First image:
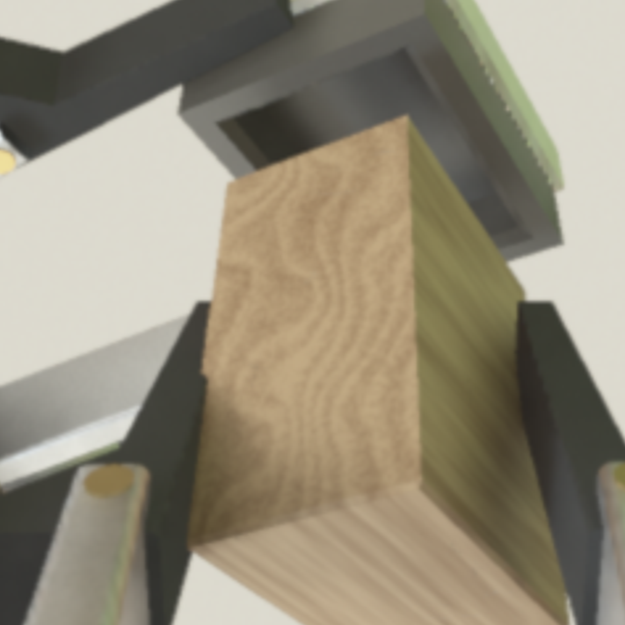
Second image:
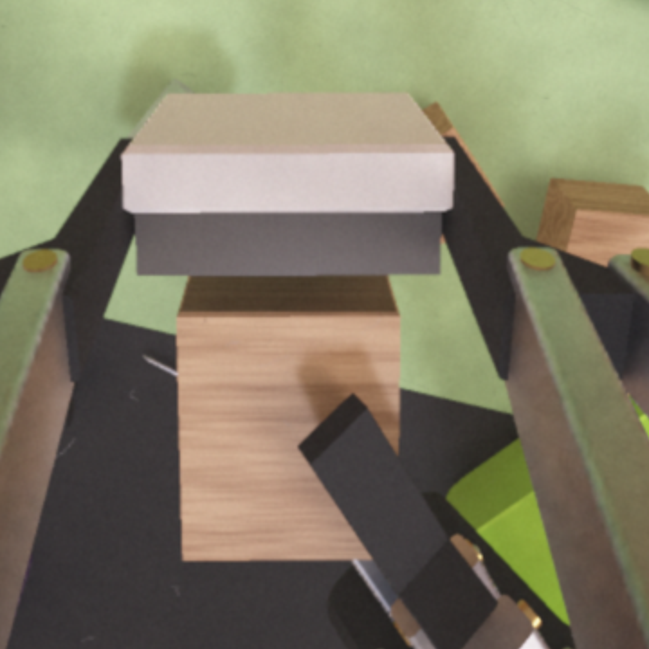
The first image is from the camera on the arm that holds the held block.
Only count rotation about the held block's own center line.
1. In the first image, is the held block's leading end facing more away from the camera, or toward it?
away

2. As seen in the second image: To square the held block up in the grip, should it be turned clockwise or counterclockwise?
counterclockwise

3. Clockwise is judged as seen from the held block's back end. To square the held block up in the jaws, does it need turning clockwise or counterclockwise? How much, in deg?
27° clockwise

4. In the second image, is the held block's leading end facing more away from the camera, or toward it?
toward
